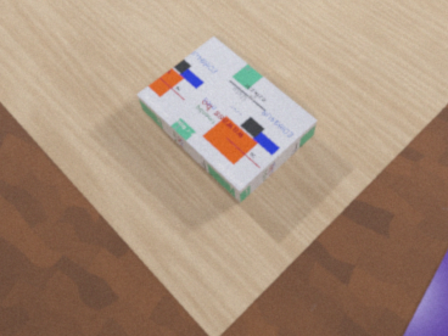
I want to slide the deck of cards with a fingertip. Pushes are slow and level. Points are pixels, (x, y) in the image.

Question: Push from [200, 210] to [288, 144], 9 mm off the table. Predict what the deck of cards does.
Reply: It slides, and turns counterclockwise by about 45° (seen from above).
